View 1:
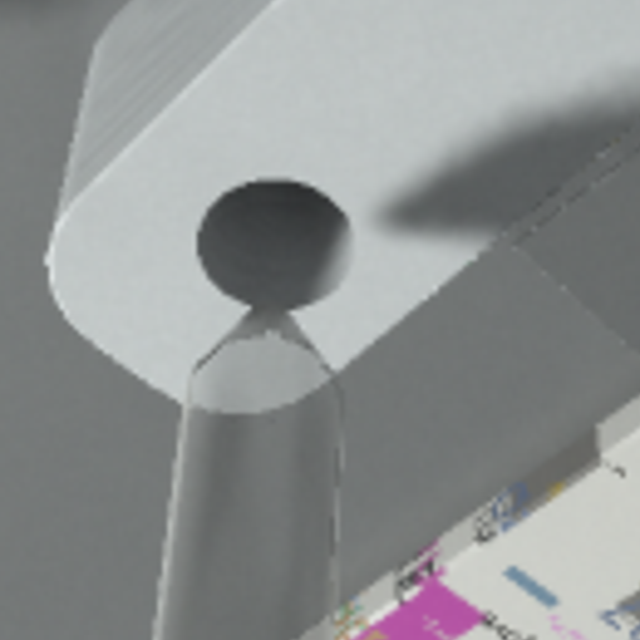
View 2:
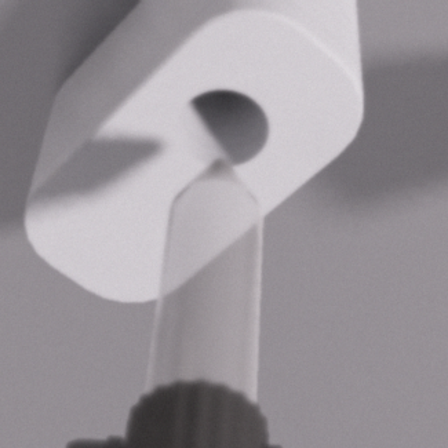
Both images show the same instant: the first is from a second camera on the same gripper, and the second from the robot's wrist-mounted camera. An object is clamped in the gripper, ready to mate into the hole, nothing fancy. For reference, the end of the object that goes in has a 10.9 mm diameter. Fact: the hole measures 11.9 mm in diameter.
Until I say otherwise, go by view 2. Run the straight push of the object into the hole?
Yes. It's lined up and straight, so push it straight in.
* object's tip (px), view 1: (270, 315)
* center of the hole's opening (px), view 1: (275, 246)
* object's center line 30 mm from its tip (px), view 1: (247, 607)
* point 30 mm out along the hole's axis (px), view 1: (253, 513)
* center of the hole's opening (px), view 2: (223, 129)
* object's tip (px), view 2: (219, 167)
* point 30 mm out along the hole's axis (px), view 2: (210, 283)
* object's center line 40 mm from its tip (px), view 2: (199, 406)
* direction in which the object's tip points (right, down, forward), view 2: [0.07, -0.69, 0.72]
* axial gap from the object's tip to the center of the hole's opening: 0.009 m
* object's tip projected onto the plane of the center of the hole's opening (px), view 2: (223, 128)
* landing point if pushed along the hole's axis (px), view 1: (275, 247)
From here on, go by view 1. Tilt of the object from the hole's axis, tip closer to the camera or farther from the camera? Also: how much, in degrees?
0°
